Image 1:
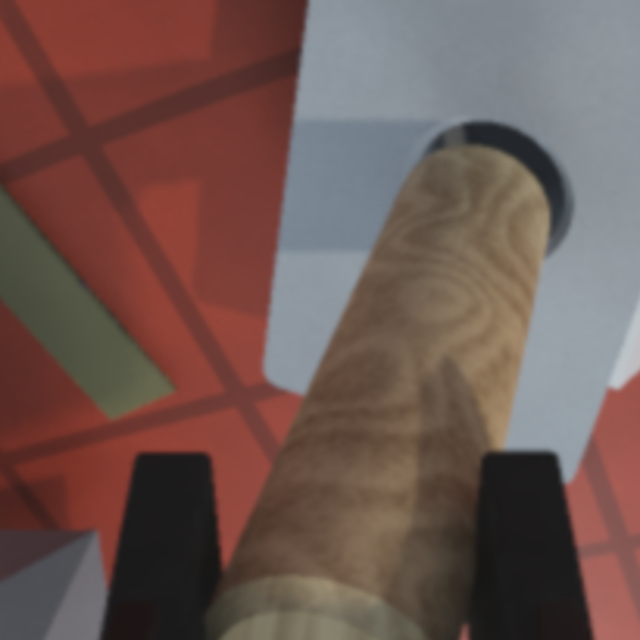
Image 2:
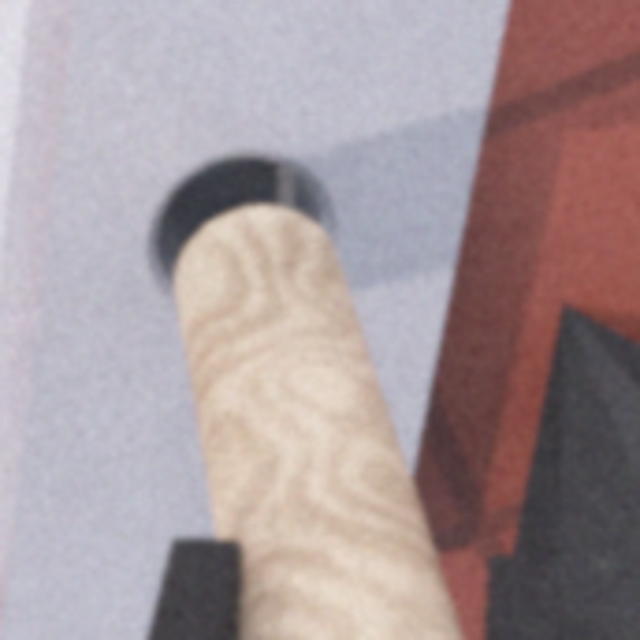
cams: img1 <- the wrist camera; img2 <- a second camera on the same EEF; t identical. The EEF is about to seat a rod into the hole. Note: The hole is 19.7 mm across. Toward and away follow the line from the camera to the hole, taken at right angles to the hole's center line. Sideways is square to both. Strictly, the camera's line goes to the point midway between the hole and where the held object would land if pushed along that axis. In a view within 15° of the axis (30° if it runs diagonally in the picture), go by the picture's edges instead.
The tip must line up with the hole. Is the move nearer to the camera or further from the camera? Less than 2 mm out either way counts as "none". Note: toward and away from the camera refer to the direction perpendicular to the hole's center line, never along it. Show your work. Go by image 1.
Image 1: tip at (474, 210), hole at (487, 196)
Image 2: tip at (256, 273), hole at (243, 240)
Let g be the gap along the axis, d the offset away from image 1's camera, and s the offset to the right in image 1
s ≈ -0.5 mm
In image 1 it looks 2.3 mm out along the axis: 0.52 g + 0.86 d = 2.3
In image 2 it looks 3.9 mm out along the axis: 0.48 g - 0.6 d - 0.64 s = 3.9
Solving: g = 6.2 mm, d = -1.0 mm
Final answer: none
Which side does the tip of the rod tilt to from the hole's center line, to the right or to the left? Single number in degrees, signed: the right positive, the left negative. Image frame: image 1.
-5
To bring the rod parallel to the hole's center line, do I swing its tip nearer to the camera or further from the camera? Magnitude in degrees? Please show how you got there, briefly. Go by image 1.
If it were straight, the rod would be seen about 32° from end-on
It's seen about 27° from end-on
Its tail end leans 32 - 27 = 5° nearer to the camera, so its tip points further from the camera
Final answer: Nearer, 5°
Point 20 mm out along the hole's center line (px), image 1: (443, 276)
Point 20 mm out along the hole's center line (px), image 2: (286, 319)
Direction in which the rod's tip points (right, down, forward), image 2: [-0.20, -0.46, 0.87]
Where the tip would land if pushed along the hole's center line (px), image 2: (244, 249)
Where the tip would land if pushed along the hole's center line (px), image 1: (487, 187)
